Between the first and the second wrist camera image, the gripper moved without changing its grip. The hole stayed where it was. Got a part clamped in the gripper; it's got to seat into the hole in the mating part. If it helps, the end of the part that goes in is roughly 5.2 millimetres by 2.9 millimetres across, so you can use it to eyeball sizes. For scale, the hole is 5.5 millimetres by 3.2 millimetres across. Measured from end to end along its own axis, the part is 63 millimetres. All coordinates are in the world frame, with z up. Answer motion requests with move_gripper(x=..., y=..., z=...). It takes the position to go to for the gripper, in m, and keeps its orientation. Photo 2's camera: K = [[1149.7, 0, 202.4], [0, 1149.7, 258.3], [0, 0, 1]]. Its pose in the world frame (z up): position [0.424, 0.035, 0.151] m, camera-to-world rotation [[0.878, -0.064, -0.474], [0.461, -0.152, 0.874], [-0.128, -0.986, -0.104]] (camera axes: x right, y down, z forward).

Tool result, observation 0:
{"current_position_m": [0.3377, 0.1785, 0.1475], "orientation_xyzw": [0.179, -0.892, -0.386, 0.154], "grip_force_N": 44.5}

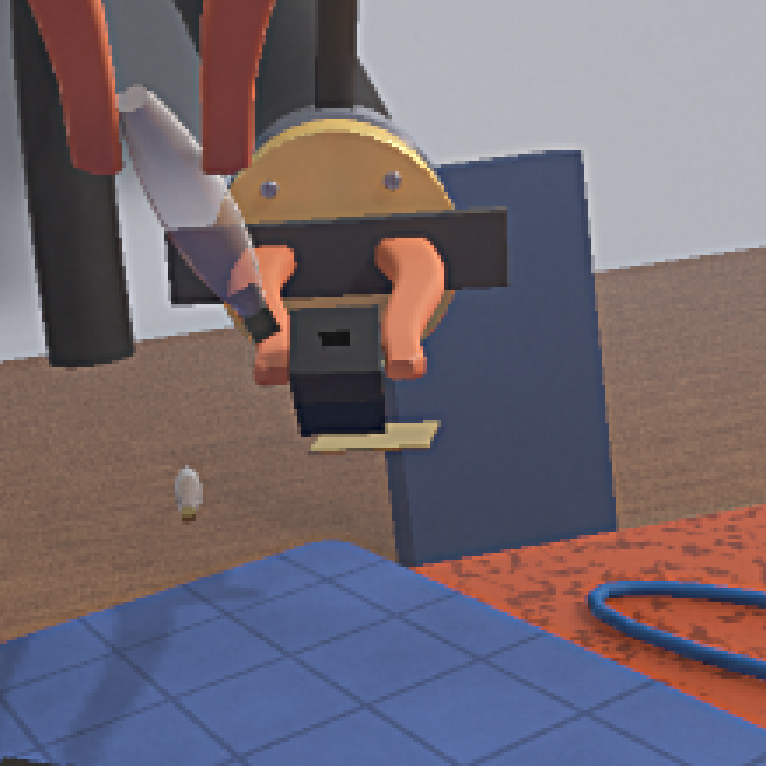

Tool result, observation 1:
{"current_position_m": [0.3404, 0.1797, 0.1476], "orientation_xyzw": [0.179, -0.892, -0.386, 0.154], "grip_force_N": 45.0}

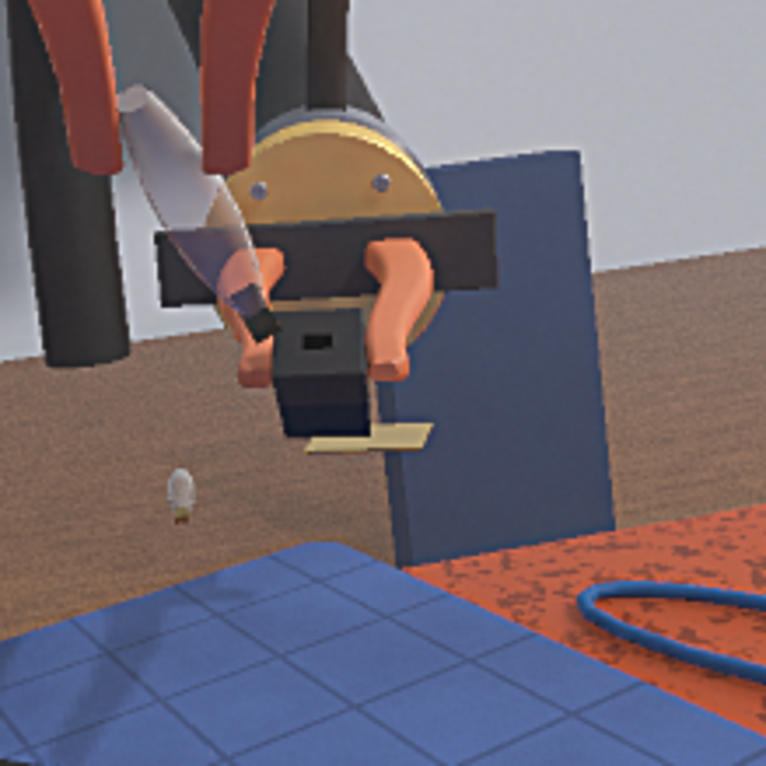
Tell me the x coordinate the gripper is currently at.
0.3404

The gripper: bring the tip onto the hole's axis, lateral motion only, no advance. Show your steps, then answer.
Now at [0.3404, 0.1797, 0.1476]
Move by [0.0084, 0.0026, -0.0008]
x: 0.3404 + 0.0084 = 0.3488
y: 0.1797 + 0.0026 = 0.1823
z: 0.1476 - 0.0008 = 0.1468
Final answer: move_gripper(x=0.3488, y=0.1823, z=0.1468)

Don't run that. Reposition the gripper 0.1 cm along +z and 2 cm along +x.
move_gripper(x=0.3604, y=0.1797, z=0.1486)
